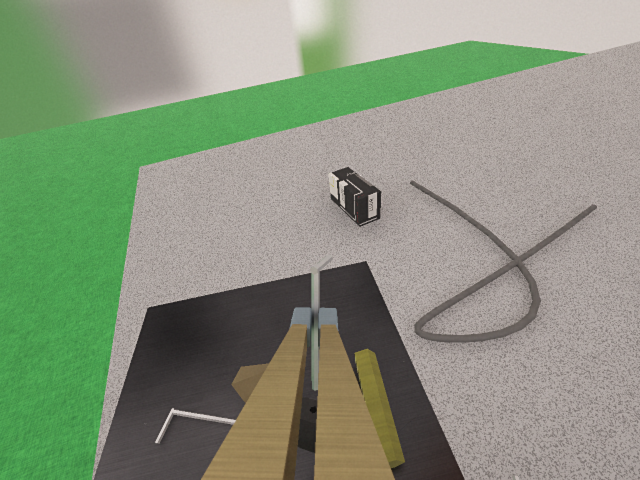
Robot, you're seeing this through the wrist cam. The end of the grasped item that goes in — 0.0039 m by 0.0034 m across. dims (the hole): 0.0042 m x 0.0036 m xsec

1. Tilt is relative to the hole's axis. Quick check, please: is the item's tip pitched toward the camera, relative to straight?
Yes

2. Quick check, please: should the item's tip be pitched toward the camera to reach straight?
No

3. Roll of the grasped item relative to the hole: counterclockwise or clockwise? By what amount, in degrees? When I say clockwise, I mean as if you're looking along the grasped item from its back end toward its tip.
Unclear from this view: probably between 7 degrees clockwise and 28 degrees counterclockwise. A closer look or another angle would help.

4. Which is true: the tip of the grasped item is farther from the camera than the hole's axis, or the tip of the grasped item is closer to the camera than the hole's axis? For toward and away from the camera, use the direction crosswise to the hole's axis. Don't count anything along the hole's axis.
Farther

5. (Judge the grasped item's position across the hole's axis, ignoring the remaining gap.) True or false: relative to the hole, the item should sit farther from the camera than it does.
False

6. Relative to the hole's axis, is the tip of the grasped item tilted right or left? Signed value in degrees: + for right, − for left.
0

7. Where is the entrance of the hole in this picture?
[313, 409]

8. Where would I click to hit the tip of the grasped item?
[315, 388]

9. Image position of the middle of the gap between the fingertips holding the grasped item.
[315, 316]

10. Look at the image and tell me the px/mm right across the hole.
1.9

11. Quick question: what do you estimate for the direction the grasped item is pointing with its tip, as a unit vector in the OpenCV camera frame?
[0.00, 0.98, 0.21]

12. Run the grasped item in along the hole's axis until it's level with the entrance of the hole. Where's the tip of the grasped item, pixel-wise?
[315, 404]

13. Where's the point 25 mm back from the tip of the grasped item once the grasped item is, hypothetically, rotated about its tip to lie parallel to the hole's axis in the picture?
[315, 349]

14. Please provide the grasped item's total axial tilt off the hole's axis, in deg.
9
